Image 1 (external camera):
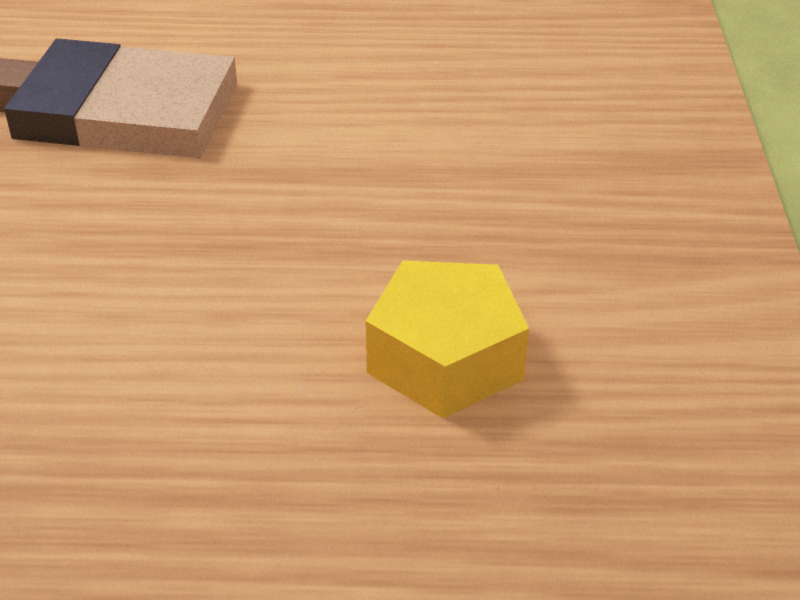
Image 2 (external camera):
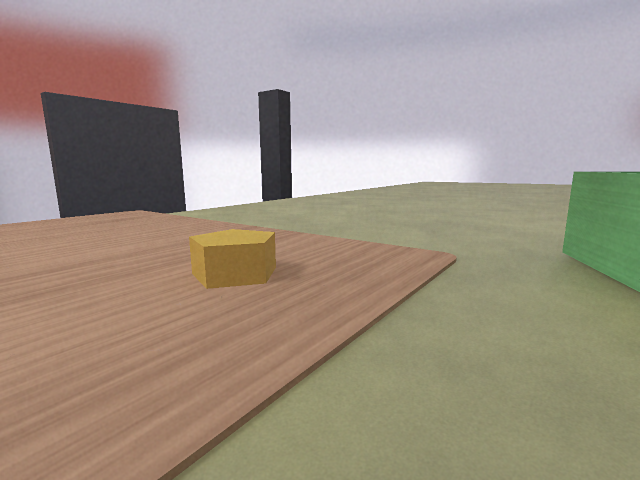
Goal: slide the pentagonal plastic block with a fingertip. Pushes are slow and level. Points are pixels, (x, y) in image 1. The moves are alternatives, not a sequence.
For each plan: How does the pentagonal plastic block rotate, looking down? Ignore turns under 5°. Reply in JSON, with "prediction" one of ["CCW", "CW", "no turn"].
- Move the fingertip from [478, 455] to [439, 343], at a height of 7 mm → {"prediction": "CW"}
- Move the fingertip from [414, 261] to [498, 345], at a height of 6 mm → {"prediction": "CW"}
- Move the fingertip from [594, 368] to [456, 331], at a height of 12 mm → {"prediction": "no turn"}
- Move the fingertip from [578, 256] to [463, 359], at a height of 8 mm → {"prediction": "CW"}
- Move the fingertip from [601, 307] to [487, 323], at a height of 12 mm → {"prediction": "no turn"}
